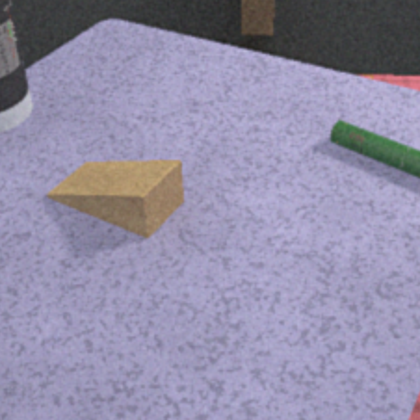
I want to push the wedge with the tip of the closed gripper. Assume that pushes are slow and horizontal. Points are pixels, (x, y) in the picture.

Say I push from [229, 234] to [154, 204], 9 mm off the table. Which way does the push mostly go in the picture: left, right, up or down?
left

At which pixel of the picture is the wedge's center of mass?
[127, 191]

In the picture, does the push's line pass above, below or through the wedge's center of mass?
Through it

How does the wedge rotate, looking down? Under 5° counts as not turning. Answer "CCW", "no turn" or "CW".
no turn
